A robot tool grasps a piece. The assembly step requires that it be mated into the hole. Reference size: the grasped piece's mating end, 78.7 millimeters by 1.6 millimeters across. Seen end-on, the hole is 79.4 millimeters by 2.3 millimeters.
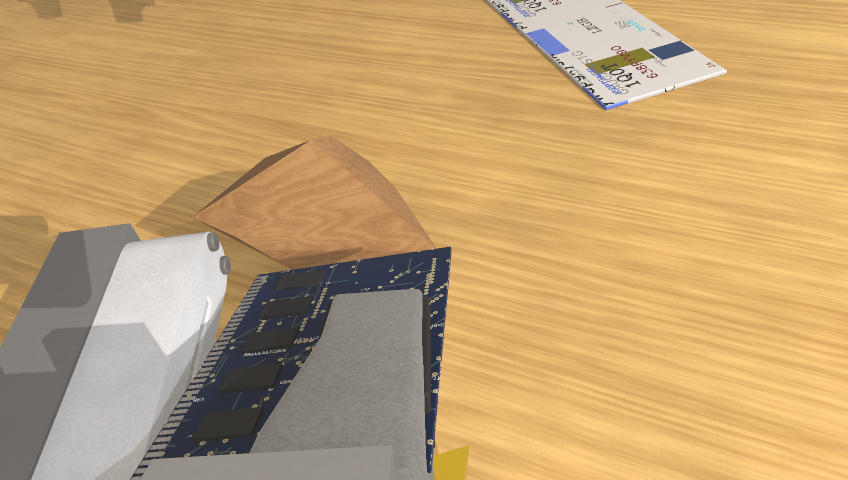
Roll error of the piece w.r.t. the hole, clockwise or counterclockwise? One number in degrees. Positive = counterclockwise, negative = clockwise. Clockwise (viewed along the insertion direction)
-17.5
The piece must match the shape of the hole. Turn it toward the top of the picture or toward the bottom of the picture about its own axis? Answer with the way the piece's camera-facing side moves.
down
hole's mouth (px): (180, 424)
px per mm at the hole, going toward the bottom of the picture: 4.2
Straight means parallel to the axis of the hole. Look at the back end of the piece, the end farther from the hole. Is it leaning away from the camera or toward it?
Toward it
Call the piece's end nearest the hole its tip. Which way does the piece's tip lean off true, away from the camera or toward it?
Away
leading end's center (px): (206, 360)
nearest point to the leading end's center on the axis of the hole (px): (211, 420)
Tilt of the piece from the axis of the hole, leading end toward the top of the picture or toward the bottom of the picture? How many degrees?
0.9° up
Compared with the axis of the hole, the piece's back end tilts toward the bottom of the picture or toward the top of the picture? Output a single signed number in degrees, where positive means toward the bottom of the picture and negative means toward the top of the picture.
0.9
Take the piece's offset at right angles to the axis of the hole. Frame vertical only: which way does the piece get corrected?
Toward the bottom
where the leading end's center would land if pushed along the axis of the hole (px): (176, 364)
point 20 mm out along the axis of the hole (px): (260, 414)
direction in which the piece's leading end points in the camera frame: [-0.97, 0.15, 0.17]
